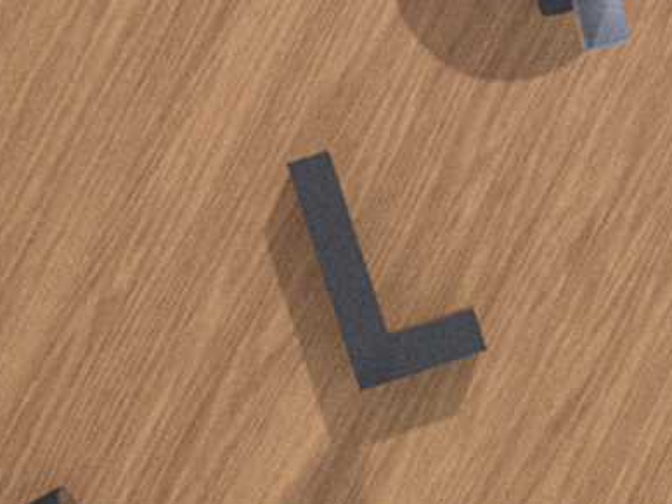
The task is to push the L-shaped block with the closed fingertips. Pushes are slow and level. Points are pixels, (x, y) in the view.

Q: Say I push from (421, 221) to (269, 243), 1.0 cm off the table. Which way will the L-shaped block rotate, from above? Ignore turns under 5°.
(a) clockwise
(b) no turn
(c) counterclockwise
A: c

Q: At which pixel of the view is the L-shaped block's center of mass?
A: (370, 289)

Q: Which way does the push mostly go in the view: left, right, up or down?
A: left
